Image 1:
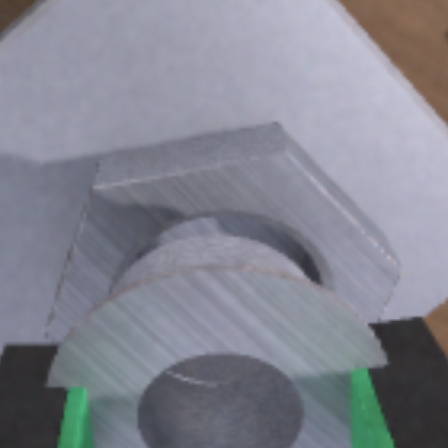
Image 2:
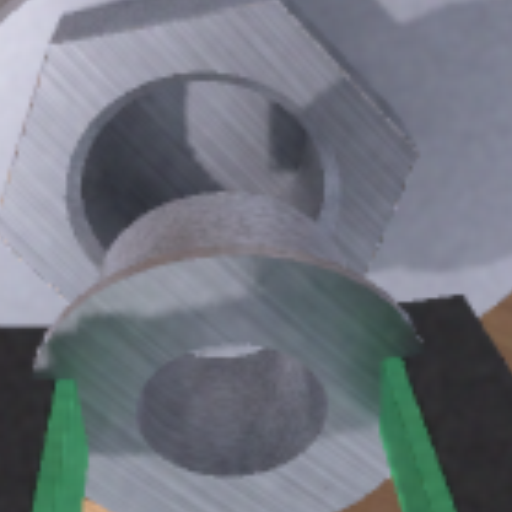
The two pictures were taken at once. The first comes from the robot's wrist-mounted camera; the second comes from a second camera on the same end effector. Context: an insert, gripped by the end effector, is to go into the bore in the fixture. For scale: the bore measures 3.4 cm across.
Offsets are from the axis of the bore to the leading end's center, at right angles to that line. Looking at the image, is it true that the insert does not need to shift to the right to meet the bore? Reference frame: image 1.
No

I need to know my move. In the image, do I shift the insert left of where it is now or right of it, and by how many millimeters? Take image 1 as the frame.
Right of it, 1.7 mm

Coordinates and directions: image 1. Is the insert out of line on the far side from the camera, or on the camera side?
On the camera side, 6.6 mm.

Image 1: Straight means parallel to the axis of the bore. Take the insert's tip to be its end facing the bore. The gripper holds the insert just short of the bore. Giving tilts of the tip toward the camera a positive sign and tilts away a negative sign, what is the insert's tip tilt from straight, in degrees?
-3°

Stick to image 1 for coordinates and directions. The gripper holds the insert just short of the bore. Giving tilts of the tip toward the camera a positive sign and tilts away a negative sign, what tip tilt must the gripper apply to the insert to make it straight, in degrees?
+3°

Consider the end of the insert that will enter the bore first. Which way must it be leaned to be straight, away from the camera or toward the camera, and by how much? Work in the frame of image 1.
Toward the camera, 3°
